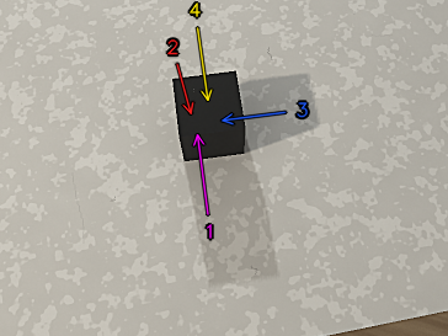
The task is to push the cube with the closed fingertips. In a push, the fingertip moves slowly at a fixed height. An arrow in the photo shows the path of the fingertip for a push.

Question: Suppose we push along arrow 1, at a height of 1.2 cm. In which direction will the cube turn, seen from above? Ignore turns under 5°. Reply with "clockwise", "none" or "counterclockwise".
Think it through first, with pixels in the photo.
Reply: The push goes from (207, 214) to (197, 135).
In the photo, it goes mostly up.
The center of mass is at (209, 117). Projected to the push's height, it's at (209, 122).
The push's line passes left of the center of mass.
Pushing up, left of the center of mass, turns it clockwise.
Answer: clockwise
